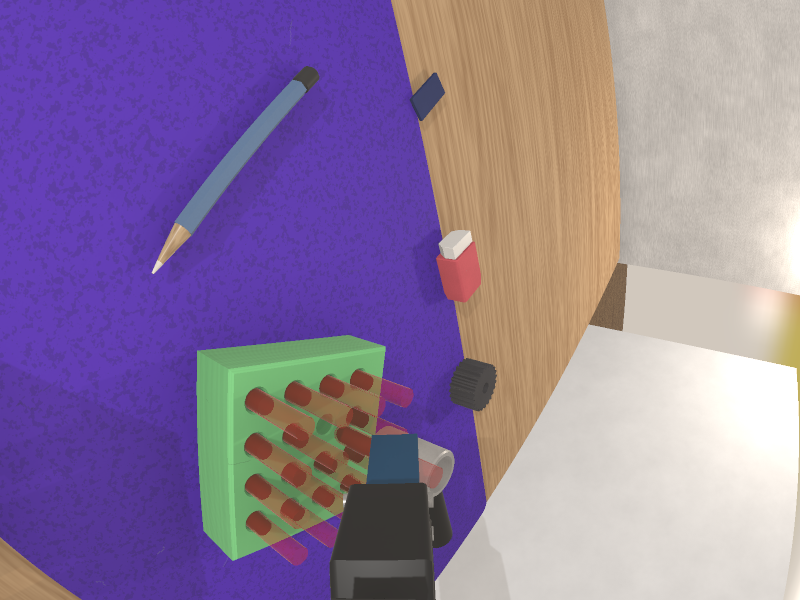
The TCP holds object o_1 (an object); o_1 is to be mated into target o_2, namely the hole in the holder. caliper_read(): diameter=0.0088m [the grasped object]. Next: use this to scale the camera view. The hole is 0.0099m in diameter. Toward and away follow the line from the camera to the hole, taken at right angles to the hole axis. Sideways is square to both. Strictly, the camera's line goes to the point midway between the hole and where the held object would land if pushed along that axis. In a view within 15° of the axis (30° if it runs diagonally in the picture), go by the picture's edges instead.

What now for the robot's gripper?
It's lined up and straight, so guide it straight in.
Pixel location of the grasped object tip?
[337, 431]
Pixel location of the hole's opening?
[325, 425]
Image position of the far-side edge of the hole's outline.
[331, 428]
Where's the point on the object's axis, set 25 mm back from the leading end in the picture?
[380, 452]
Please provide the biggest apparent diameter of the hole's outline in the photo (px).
22
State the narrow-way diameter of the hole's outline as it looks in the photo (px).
14
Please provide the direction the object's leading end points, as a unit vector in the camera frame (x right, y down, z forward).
[-0.78, -0.17, 0.60]
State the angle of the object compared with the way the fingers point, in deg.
52.0
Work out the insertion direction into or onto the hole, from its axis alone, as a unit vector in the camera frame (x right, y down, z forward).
[-0.78, -0.17, 0.60]
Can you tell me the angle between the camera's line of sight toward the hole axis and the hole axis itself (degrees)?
49.5
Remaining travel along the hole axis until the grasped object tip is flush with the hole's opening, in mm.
7.5 mm
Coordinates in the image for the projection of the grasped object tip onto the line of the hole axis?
[337, 431]
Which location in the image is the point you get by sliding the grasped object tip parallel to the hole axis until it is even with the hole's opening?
[325, 425]
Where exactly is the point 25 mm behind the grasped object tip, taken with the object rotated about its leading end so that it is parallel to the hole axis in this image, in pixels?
[380, 452]
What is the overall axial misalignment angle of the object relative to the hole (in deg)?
0.0
